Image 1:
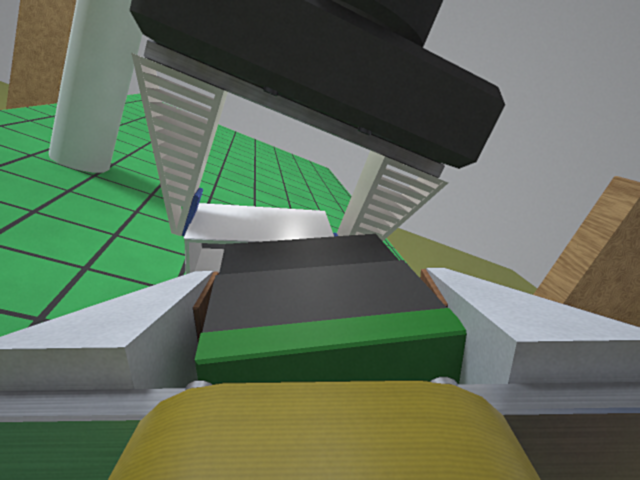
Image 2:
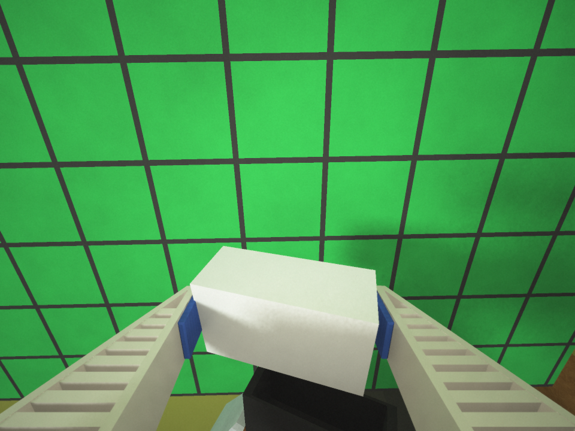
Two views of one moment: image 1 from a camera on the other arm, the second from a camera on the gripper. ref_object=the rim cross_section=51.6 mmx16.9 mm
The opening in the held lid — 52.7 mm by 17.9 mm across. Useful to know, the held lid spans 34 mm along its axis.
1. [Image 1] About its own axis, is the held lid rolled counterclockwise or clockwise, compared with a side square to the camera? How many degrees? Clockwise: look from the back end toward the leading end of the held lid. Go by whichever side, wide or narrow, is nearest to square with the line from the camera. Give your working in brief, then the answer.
Across its leading end, its midline runs from [185, 263] to [333, 268]
Square to the camera, that would run from [185, 266] to [333, 266]
So it's rolled about 2° counterclockwise
Answer: counterclockwise, 2 degrees
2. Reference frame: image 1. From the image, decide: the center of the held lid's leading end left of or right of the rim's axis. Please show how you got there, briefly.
Leading end at [261, 266], rim at [303, 261]
Gap along the axis ≈ 12.8 mm
Pushed straight on, it lands at [262, 281]
Its miss has a component of 43.8 px left
Scale that way ≈ 2.88 px/mm
Offset = 43.8 / 2.88 = 15.2 mm
Answer: left
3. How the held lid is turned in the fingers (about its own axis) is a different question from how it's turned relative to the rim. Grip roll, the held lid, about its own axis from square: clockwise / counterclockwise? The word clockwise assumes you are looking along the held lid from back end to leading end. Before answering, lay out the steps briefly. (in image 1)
Across its leading end, its midline runs from [185, 263] to [333, 268]
Square in the fingers, that would run from [187, 245] to [328, 285]
So it's rolled about 16° clockwise
Answer: clockwise
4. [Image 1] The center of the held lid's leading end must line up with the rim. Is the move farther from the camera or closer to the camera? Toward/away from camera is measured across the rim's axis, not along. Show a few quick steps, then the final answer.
Image 1: leading end at [261, 266], rim at [303, 261]
Image 2: leading end at [286, 344], rim at [317, 400]
Let g be the gap along the axis, d the offset away from image 1's camera, and s the offset to the right in image 1
s ≈ -15.2 mm
In image 1 it looks 2.6 mm out along the axis: 0.42 g - 0.9 d - 0.13 s = 2.6
In image 2 it looks 14.9 mm out along the axis: 0.54 g + 0.8 d - 0.25 s = 14.9
Solving: g = 12.8 mm, d = 5.3 mm
Answer: closer
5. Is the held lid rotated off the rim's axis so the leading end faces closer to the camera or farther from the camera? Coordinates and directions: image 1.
farther
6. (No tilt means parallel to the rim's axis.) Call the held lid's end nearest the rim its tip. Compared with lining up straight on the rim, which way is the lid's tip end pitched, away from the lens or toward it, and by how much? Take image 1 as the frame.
Away from the lens, 6°
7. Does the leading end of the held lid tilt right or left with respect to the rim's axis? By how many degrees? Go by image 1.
left, 2 degrees
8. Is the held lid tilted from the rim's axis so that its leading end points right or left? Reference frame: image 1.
left
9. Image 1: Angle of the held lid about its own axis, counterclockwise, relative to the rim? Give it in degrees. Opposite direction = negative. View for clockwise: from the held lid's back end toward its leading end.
7
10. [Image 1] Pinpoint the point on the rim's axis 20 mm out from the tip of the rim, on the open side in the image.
[297, 240]
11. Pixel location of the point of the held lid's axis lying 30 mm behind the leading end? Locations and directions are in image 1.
[262, 231]
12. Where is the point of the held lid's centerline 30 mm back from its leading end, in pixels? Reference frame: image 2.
[285, 285]
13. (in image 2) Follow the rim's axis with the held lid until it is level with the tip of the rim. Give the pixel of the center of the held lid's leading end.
[286, 368]
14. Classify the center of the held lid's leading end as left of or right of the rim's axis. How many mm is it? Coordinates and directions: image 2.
left, 12.0 mm
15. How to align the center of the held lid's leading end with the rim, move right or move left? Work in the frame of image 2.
right
